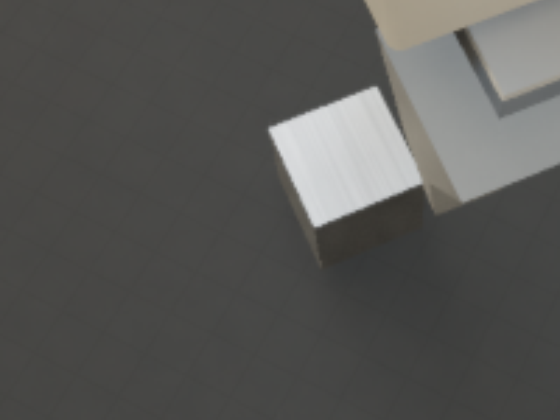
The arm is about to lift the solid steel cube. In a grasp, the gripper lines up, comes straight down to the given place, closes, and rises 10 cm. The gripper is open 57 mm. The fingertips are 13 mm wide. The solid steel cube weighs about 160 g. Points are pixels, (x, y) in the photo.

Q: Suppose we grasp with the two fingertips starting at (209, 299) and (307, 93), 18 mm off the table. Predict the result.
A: It slips out as the fingers close.
